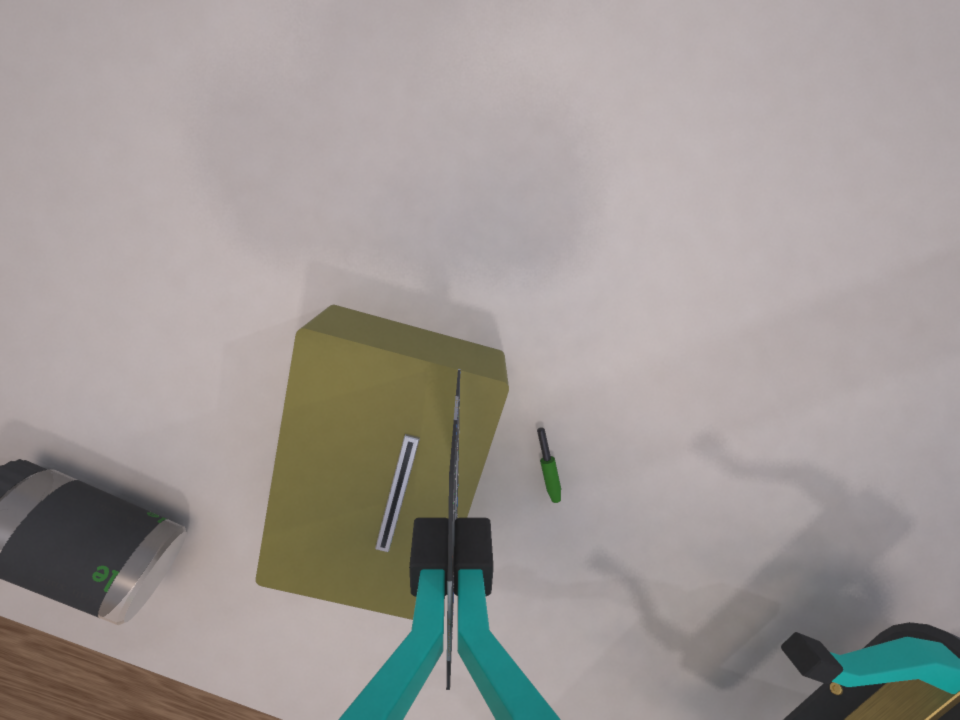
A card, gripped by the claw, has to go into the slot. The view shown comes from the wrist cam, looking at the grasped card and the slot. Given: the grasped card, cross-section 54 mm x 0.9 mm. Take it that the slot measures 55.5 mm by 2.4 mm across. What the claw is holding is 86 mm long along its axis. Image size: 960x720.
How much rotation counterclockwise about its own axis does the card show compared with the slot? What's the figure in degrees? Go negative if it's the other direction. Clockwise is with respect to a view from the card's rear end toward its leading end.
14
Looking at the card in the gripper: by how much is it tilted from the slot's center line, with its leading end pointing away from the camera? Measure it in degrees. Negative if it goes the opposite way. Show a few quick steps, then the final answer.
Leading end at (458, 437)
50 mm back along its center line: (454, 503)
If it were straight, that would be at (449, 518)
The difference has a component of 15.0 px towards the camera
At about 2.94 px/mm, that's 15.0 / 2.94 = 5.1 mm
Its rear end leans asin(5.1 / 50) = 6° that way, so its leading end points away from the camera
Answer: 6
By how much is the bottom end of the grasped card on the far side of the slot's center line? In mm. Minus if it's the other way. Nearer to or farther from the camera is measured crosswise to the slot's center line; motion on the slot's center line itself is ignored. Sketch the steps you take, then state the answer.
Leading end at (458, 437), slot at (396, 497)
Gap along the axis ≈ 11.7 mm
Pushed straight in, it lands at (459, 423)
Its miss has a component of 84.1 px towards the camera
Scale that way ≈ 2.09 px/mm
Offset = 84.1 / 2.09 = 40.2 mm
Answer: -40.2
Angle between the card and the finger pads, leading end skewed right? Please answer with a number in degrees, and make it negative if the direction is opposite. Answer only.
1
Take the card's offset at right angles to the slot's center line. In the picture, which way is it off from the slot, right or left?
right
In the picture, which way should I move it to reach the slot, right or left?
left
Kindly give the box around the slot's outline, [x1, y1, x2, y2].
[380, 441, 413, 548]
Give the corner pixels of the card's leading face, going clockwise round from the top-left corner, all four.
(457, 372), (460, 372), (458, 497), (455, 497)
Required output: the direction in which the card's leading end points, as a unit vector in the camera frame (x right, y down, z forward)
[-0.02, -0.25, 0.97]
